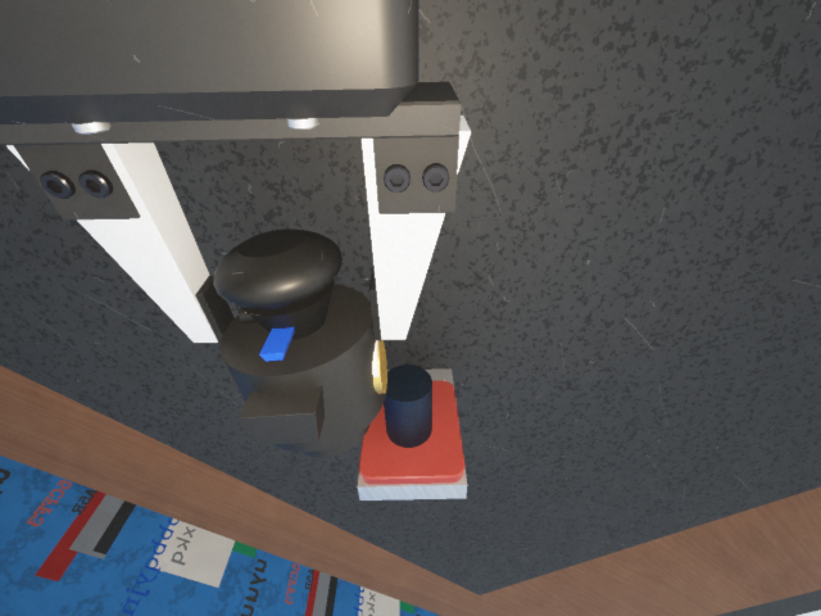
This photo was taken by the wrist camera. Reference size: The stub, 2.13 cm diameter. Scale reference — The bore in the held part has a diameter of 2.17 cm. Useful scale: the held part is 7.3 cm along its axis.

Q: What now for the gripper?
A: Swing the held part's rear end 3.7 degrees right, pivoting on its leading end. Move the held part 31.0 mm right and 15.5 mm to the far side. Then push it straight on.
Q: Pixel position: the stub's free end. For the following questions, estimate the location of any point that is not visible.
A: (406, 382)
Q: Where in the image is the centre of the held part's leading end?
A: (332, 422)
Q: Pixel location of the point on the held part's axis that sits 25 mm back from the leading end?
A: (315, 374)
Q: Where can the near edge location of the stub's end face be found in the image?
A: (411, 401)
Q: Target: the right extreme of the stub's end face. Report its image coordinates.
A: (431, 378)
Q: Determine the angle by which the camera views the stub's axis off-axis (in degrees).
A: 44.2
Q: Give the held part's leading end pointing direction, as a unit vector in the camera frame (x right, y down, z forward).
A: [0.10, 0.82, 0.56]
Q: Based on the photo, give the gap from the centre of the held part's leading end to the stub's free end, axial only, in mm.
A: 1.4
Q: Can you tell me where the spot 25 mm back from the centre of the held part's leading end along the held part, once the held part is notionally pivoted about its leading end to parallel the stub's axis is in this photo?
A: (320, 373)
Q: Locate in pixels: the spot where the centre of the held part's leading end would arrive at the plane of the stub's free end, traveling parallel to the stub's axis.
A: (332, 425)
